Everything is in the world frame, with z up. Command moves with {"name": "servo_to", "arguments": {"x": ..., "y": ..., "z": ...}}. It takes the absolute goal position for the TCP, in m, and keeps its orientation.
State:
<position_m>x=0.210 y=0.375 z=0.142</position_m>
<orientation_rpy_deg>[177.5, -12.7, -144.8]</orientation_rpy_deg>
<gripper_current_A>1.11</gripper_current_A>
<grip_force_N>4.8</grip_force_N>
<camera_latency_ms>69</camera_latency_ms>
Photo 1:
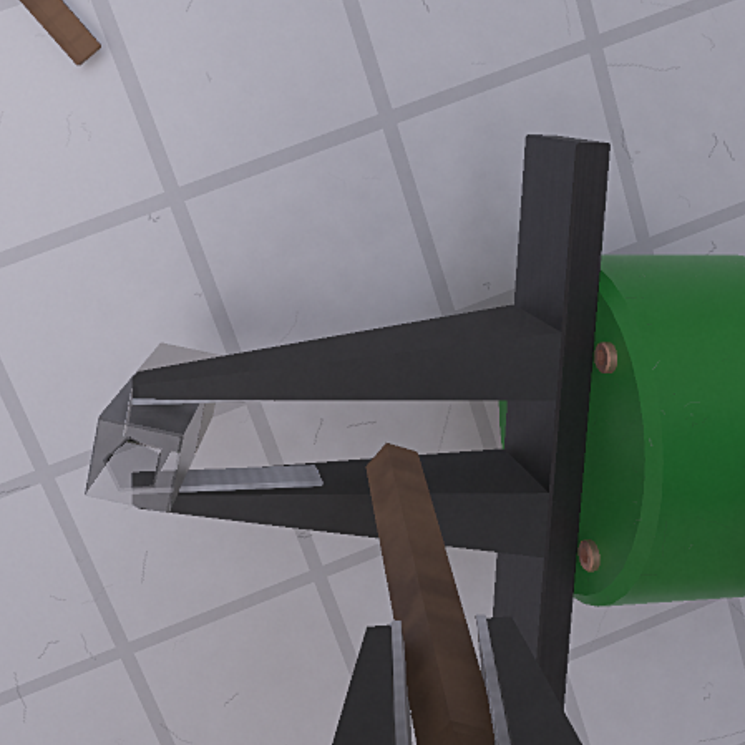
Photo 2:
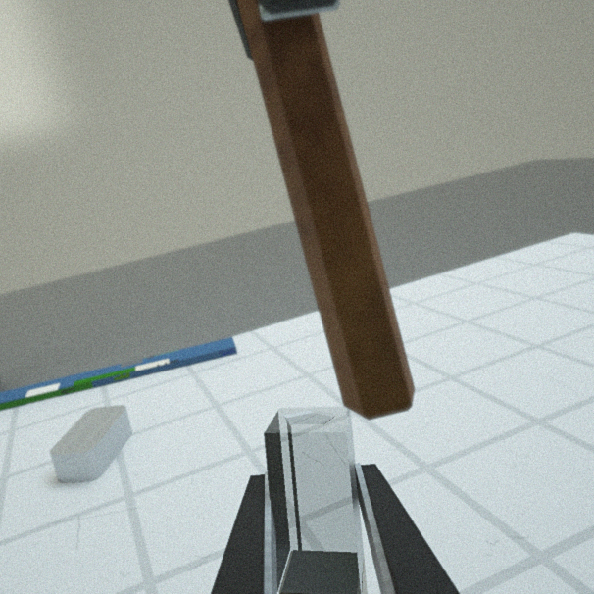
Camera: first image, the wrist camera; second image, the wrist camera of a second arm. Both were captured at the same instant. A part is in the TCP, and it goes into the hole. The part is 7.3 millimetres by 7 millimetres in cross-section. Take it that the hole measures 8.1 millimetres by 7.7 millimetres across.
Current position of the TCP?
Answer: x=0.210 y=0.375 z=0.142
